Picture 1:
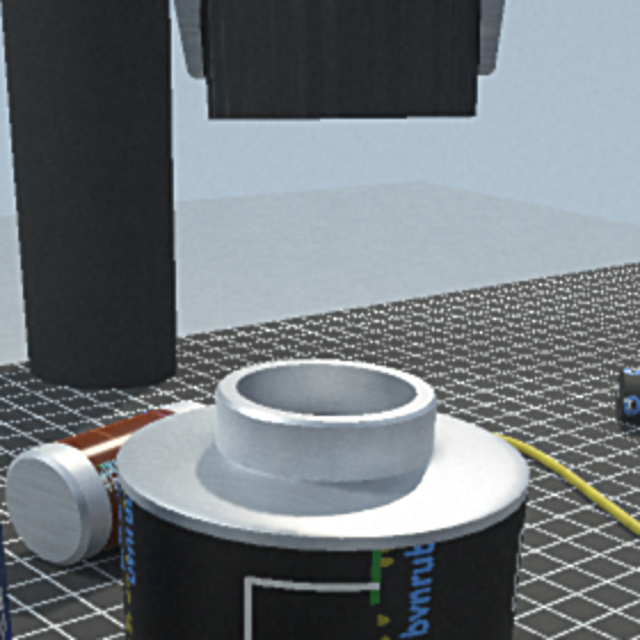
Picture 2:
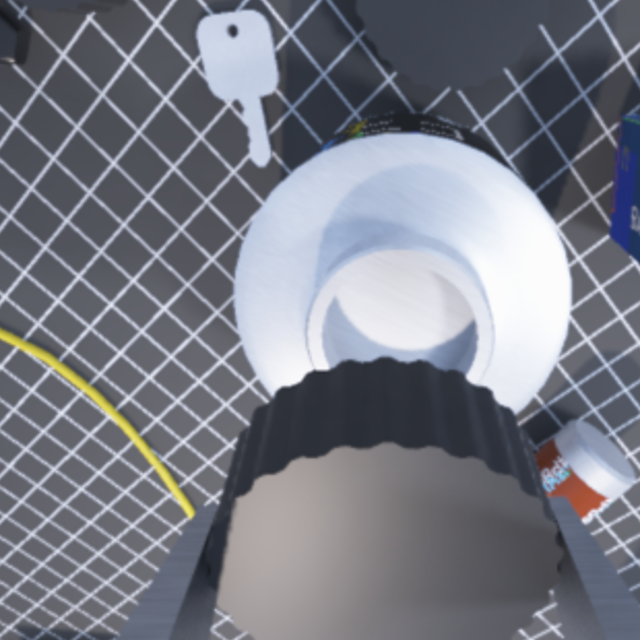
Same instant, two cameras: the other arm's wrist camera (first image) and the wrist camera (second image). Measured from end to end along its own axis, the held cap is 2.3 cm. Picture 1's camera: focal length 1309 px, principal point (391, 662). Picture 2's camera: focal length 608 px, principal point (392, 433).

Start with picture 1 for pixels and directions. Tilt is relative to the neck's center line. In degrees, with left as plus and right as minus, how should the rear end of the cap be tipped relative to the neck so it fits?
-3°
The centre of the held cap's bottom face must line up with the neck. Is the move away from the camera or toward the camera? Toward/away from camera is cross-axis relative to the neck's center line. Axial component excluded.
Toward
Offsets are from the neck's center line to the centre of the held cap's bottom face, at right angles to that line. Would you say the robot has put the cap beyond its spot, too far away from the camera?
Yes
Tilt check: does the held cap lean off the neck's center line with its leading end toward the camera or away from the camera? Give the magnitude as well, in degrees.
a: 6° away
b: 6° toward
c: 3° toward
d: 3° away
b
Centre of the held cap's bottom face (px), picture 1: (342, 118)
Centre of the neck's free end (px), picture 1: (327, 388)
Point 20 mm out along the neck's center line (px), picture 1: (329, 304)
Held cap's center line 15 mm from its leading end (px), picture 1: (341, 43)
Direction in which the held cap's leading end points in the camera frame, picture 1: [0.01, 0.92, 0.38]
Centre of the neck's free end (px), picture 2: (399, 342)
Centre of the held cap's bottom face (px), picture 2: (383, 485)
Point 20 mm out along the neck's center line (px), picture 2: (397, 374)
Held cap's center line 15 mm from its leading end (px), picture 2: (384, 542)
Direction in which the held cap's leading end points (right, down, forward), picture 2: [-0.03, -0.61, 0.79]
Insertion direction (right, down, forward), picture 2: [0.03, -0.53, 0.85]
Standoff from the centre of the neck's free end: 60 mm
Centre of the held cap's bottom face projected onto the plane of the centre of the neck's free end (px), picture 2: (393, 357)
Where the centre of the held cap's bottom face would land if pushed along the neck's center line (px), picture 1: (334, 383)
